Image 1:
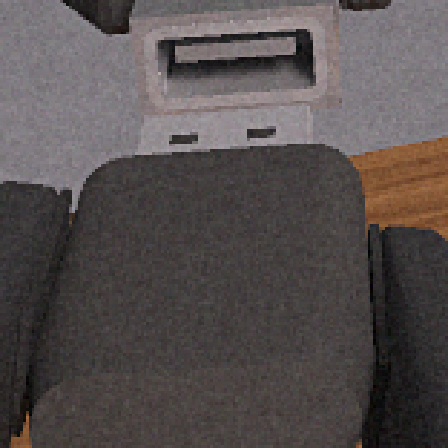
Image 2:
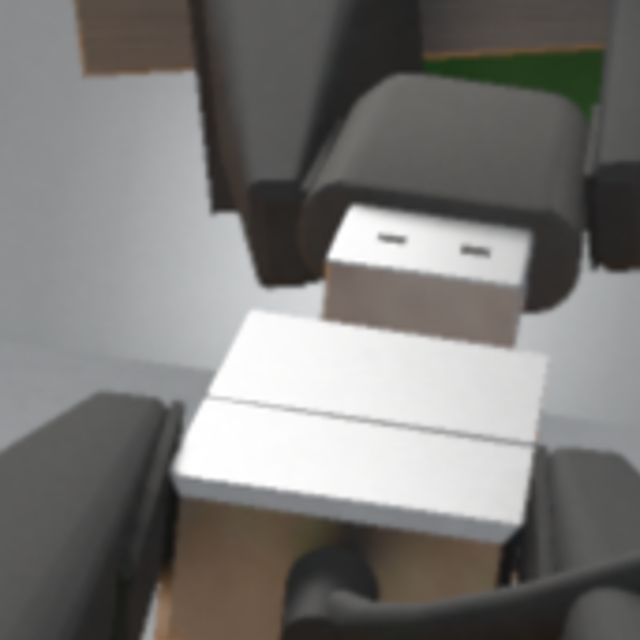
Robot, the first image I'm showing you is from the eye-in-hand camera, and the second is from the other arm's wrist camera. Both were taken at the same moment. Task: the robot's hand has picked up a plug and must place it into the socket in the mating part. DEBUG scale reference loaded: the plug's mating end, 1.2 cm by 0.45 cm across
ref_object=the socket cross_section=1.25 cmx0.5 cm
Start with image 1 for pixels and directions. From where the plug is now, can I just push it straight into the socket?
Yes. It's lined up and straight, so push it straight in.

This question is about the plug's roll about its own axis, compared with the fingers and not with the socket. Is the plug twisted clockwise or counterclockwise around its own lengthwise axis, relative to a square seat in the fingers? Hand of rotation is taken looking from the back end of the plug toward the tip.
Counterclockwise
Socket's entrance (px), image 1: (236, 63)
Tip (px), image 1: (228, 139)
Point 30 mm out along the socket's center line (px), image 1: (219, 199)
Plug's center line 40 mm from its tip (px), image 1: (199, 391)
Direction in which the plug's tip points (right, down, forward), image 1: [0.01, -0.32, 0.95]
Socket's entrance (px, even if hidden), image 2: (390, 408)
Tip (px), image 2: (420, 307)
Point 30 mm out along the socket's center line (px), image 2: (441, 247)
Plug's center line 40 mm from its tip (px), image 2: (472, 141)
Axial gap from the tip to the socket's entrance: 1.8 cm
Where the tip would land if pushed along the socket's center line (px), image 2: (387, 410)
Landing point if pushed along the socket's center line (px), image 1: (237, 65)
